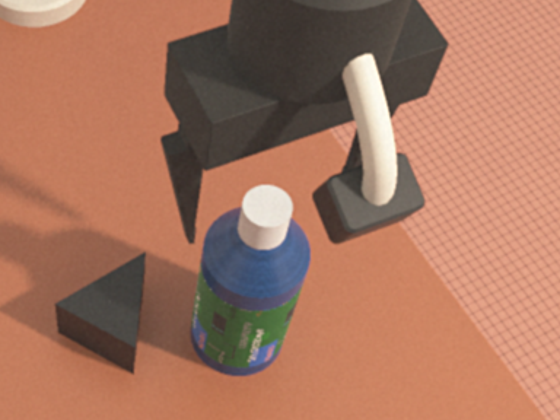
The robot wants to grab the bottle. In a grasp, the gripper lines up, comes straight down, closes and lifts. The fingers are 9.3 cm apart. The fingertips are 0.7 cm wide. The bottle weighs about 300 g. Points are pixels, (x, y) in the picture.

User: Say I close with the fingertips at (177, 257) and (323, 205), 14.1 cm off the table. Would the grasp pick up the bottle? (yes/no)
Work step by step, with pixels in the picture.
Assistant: Way in: clear.
The fingers overlap it by 2.0 cm from their tips.
Width at the pads: 2.8 cm
Once gripped, the pads press on it head-on.
Weight: about 300 g
Center of mass: (247, 288), 0.1 cm horizontally from the middle of where it's gripped
The pads can hold that.
Answer: yes
